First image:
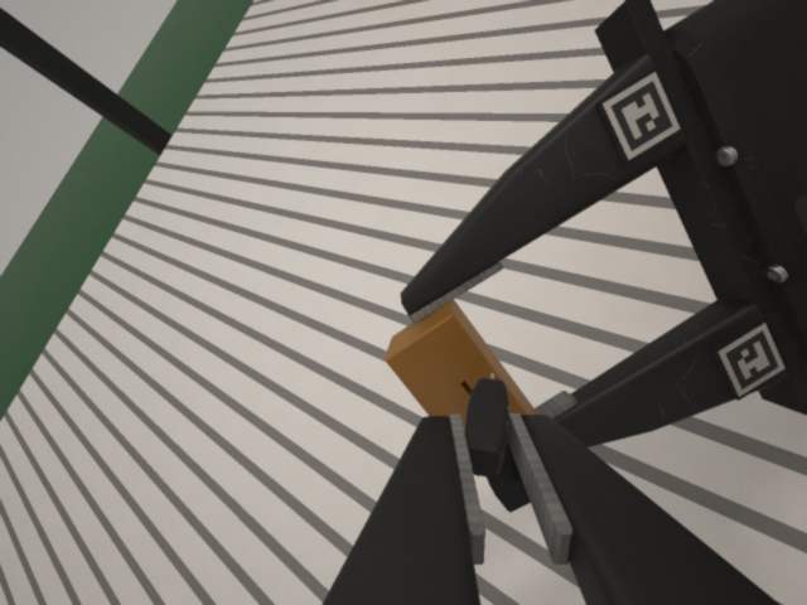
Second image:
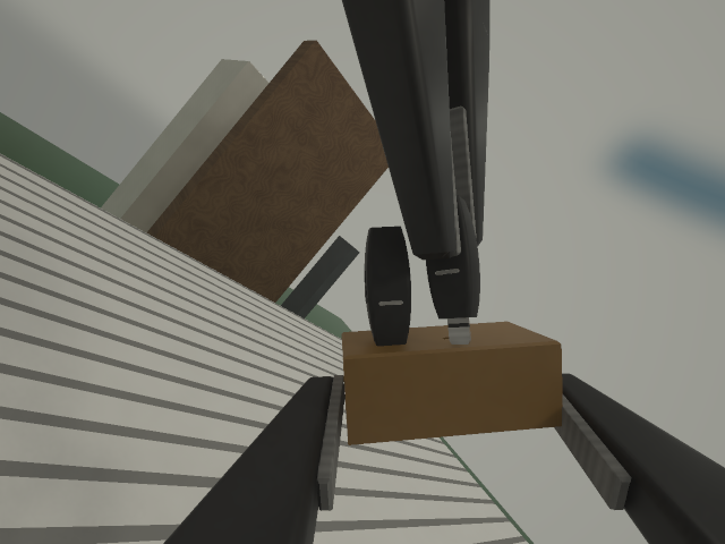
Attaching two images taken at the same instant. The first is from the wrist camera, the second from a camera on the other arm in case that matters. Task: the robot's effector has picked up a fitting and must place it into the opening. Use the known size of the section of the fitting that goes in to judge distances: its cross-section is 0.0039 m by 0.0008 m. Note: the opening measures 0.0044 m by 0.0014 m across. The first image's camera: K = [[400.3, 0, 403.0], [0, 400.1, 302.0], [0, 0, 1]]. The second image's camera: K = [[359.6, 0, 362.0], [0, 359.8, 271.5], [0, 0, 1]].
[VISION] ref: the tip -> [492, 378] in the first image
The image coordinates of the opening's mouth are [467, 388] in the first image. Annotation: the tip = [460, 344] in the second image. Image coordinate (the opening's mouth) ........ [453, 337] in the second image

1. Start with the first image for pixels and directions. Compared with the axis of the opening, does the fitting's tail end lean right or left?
left
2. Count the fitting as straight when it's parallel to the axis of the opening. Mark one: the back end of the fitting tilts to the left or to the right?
left
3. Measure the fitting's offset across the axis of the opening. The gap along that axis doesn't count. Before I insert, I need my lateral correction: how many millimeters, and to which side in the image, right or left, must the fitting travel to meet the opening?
6.2 mm, left
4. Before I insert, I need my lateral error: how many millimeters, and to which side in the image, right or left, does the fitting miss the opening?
6.2 mm, right
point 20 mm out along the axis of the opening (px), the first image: [473, 438]
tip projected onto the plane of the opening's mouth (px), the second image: [460, 346]
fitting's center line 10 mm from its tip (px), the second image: [455, 290]
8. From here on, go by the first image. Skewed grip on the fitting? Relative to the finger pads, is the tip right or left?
right
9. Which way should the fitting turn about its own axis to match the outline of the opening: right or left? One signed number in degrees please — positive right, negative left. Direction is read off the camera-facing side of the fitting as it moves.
-36
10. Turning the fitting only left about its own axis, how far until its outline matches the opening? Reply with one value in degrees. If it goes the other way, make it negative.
36
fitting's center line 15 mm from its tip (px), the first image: [487, 418]
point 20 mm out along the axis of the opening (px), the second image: [450, 238]
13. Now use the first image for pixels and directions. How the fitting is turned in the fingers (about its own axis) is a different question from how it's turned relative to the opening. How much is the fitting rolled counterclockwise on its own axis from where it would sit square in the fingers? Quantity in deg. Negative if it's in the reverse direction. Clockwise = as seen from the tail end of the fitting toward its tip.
1
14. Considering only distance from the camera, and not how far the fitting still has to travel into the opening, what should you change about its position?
Move it farther from the camera
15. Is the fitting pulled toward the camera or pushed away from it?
pulled
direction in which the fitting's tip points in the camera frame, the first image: [0.27, -0.37, 0.89]
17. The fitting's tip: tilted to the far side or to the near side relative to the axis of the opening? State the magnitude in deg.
near side, 5 deg
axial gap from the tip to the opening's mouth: 0.3 mm
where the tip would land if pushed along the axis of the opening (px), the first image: [492, 378]
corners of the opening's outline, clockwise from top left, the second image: [442, 337], [463, 336], [465, 337], [444, 339]
